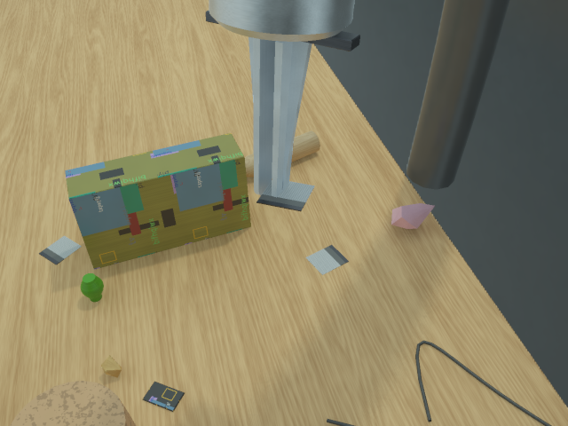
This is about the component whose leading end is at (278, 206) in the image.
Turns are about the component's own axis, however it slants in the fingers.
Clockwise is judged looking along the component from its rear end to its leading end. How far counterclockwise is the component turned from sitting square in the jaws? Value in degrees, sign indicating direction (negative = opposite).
-1.9
